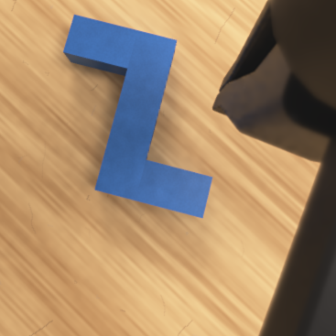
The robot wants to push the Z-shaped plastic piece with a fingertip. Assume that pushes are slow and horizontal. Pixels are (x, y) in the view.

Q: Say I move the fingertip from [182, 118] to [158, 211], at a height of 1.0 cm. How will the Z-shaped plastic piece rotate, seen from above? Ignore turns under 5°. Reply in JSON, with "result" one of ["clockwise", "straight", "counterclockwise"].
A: {"result": "clockwise"}
